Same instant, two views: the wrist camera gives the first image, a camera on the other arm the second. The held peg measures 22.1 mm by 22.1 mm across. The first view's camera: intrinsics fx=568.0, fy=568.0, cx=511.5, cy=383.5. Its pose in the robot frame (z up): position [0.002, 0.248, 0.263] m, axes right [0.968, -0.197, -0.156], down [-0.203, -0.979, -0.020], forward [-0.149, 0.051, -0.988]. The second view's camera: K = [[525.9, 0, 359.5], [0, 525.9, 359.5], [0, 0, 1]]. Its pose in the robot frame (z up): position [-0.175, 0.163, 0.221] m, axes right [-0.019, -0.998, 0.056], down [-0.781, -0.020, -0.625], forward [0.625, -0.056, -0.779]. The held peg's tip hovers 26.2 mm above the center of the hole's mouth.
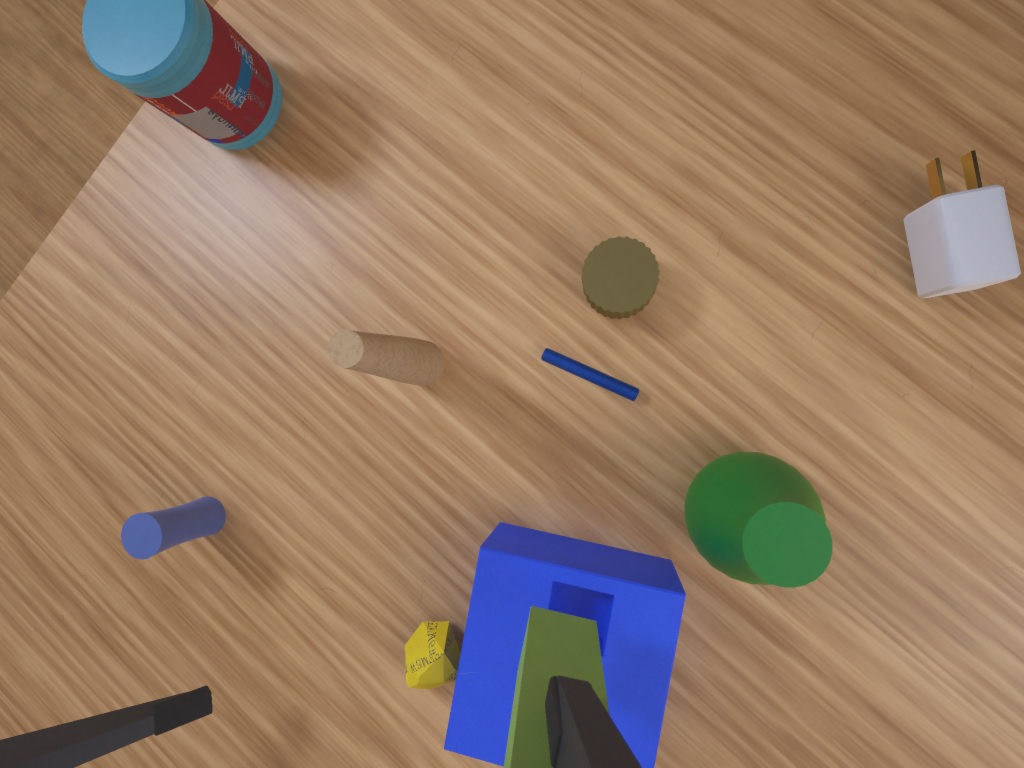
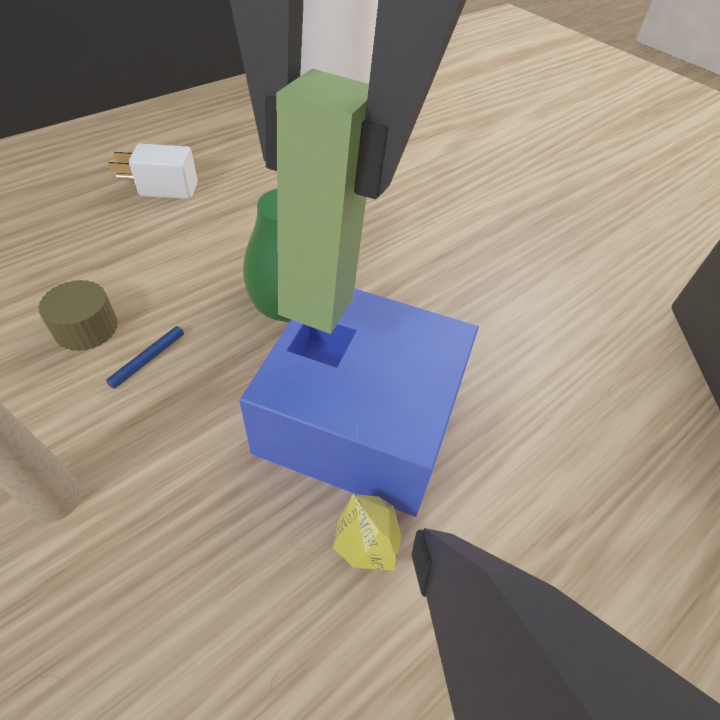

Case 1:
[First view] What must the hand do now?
Tilt the held peg's tail end 4° to the left, pivoting on its leading end. Move the held peg 0.60 cm to the right. Then slide it straight in.

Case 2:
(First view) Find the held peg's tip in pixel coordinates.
(556, 645)

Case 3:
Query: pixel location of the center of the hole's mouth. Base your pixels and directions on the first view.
(577, 618)

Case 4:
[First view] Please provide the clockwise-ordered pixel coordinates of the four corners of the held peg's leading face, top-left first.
(531, 605), (596, 620), (582, 684), (517, 668)

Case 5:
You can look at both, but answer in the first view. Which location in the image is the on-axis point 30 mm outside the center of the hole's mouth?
(573, 654)

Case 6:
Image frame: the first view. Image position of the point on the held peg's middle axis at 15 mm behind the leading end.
(556, 668)

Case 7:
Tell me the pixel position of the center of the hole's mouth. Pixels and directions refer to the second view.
(322, 339)

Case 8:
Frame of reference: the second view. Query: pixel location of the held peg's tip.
(316, 306)

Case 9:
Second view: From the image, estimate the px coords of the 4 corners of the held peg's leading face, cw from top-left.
(303, 282), (353, 299), (330, 333), (278, 314)

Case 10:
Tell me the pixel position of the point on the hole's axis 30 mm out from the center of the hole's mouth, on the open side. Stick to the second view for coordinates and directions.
(322, 290)

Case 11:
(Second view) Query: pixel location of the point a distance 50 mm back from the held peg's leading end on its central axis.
(324, 192)

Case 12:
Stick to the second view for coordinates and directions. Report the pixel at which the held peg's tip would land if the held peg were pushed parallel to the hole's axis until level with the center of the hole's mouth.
(317, 349)

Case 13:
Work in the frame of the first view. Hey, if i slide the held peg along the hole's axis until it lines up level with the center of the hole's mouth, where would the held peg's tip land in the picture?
(562, 615)
